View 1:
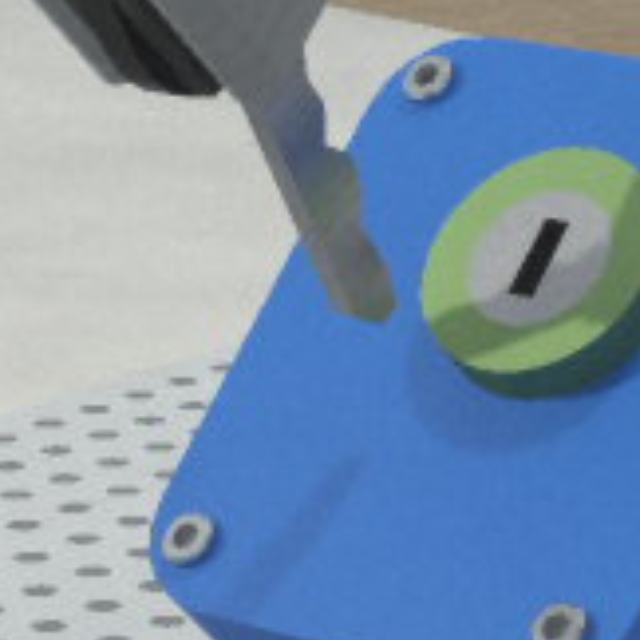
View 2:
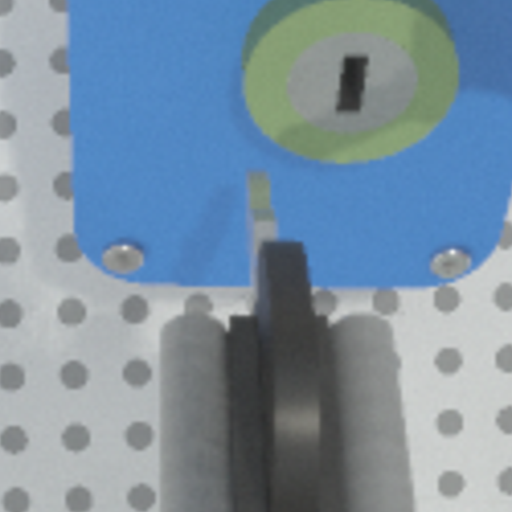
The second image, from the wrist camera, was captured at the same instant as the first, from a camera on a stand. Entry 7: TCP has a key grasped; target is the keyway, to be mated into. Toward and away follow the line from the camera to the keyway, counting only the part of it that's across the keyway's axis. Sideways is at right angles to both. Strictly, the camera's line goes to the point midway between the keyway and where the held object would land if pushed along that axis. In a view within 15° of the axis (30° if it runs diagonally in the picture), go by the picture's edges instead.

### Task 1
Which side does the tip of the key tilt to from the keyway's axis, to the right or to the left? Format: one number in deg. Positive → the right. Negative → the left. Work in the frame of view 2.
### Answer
-2
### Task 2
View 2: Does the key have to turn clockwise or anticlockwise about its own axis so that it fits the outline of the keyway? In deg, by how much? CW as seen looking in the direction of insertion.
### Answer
1° clockwise
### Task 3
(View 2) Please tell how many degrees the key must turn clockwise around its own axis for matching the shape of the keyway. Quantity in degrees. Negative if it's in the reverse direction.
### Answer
1
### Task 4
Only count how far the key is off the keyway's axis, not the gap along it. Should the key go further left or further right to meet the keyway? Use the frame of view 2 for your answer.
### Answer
right
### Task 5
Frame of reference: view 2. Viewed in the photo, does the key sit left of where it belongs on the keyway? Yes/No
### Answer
Yes
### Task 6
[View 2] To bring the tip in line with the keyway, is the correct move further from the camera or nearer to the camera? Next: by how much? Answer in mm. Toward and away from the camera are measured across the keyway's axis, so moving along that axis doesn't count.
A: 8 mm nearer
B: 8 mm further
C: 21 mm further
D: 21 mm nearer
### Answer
A
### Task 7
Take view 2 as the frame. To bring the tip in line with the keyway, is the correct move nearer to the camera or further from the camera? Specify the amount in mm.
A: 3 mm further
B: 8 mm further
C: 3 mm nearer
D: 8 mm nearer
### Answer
D
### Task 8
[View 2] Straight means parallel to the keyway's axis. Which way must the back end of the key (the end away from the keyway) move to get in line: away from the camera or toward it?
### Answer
Away from the camera
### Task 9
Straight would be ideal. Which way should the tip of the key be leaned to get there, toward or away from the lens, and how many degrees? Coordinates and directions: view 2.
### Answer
Toward the lens, 16°
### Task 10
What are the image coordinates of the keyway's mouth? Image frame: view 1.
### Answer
(538, 257)
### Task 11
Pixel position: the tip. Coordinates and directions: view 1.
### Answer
(379, 314)
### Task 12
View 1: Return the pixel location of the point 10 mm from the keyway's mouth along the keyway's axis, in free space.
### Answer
(484, 189)
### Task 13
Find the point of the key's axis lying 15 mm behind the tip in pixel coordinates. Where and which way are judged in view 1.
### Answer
(316, 171)
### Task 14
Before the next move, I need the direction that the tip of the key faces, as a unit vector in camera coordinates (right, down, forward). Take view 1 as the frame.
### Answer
[0.30, 0.78, 0.55]
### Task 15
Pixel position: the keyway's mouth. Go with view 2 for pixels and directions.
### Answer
(352, 83)
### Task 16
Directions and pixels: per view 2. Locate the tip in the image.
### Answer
(256, 179)
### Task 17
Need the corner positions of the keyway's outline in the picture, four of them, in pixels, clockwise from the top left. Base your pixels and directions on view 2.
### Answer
(343, 54), (368, 55), (360, 112), (335, 111)
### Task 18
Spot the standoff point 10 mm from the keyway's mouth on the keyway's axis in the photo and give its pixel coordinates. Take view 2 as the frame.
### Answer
(362, 152)
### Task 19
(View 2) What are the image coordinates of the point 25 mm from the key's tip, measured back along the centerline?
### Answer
(269, 314)
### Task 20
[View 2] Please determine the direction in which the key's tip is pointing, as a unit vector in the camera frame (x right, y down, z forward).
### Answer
[0.01, -0.53, 0.85]
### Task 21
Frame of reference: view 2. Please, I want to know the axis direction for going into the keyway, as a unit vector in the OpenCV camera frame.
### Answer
[0.00, -0.75, 0.66]
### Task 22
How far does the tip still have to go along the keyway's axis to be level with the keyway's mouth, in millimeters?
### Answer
4 mm
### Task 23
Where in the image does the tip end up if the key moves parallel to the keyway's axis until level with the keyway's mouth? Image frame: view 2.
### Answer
(254, 153)
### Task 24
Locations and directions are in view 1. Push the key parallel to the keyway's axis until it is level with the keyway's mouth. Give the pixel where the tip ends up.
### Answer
(400, 340)
